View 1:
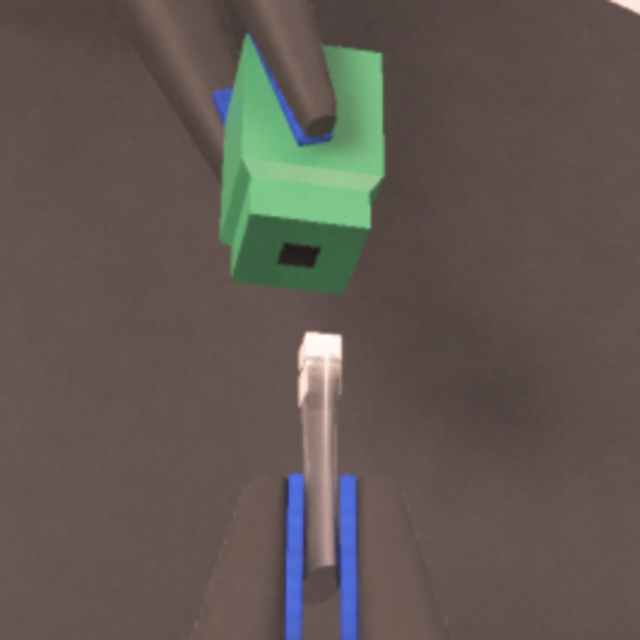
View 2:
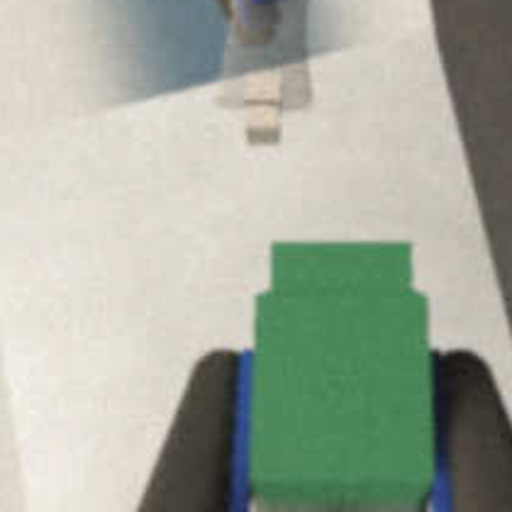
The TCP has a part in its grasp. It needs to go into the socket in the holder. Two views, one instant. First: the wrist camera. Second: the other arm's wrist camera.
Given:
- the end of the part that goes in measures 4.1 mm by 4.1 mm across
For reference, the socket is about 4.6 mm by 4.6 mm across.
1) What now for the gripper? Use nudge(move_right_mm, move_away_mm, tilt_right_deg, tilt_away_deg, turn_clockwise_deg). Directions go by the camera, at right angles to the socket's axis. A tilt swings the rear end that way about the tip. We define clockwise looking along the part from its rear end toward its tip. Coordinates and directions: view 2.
nudge(9.4, -1.2, -1, -1, 1)

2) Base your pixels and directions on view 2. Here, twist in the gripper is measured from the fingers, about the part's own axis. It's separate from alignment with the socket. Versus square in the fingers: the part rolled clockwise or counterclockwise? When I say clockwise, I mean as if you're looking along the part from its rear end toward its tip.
clockwise
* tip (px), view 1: [320, 342]
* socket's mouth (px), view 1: [298, 255]
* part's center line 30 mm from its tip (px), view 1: [320, 583]
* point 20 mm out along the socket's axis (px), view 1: [296, 390]
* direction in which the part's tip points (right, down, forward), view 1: [0.01, -0.89, 0.46]
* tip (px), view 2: [261, 136]
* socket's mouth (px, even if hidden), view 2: [341, 273]
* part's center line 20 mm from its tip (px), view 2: [269, 2]
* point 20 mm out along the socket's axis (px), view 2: [341, 123]
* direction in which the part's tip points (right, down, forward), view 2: [-0.02, 0.87, -0.49]
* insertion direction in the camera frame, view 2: [0.00, 0.88, -0.48]
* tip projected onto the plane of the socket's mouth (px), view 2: [257, 277]
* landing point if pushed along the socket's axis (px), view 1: [320, 212]
